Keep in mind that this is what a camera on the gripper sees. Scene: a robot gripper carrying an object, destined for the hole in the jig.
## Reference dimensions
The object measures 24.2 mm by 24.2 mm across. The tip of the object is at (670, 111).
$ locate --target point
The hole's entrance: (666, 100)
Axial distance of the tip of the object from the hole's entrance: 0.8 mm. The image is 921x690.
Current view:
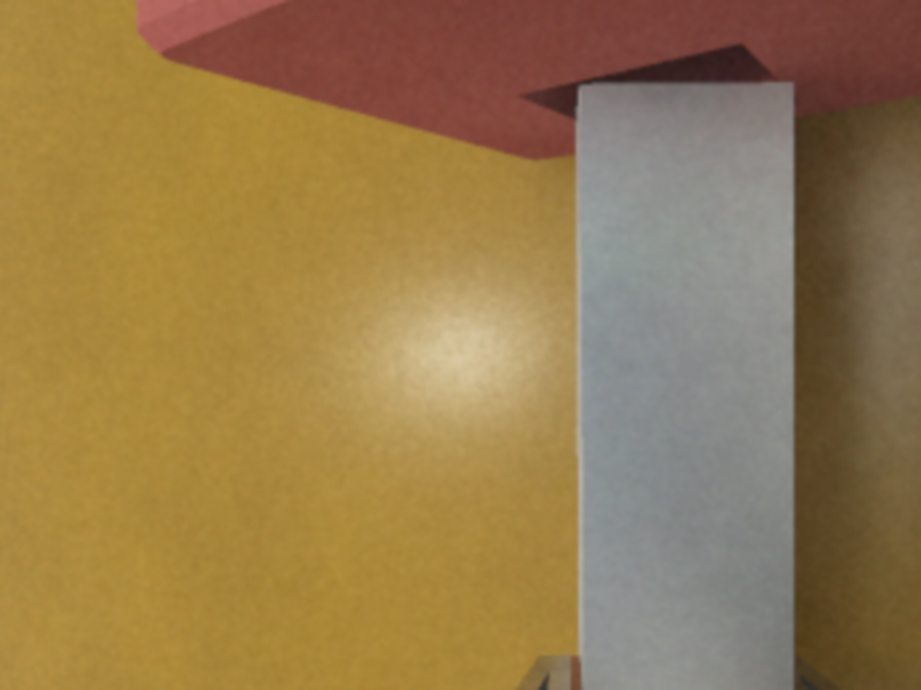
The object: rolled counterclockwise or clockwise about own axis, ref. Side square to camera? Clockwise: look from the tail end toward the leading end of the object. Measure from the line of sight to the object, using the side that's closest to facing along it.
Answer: clockwise

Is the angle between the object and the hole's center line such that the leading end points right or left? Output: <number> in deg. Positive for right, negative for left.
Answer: 2

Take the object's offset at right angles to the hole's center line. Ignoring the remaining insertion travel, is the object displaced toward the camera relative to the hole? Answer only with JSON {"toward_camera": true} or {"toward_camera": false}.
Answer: {"toward_camera": false}

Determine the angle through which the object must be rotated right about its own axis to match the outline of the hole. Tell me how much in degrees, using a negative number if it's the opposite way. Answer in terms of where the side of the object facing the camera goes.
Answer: -31

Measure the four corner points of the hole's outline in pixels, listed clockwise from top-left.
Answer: (515, 95), (741, 43), (802, 104), (617, 137)

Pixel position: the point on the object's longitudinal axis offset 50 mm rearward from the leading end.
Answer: (671, 491)

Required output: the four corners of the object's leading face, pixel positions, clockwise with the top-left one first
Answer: (579, 84), (794, 82), (739, 131), (575, 132)

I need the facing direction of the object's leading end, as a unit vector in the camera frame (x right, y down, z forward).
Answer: [-0.01, -1.00, -0.03]

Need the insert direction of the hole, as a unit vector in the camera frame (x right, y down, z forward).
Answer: [-0.04, -1.00, -0.01]

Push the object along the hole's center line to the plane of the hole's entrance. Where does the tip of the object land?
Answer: (670, 105)

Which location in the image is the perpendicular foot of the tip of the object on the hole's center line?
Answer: (666, 106)
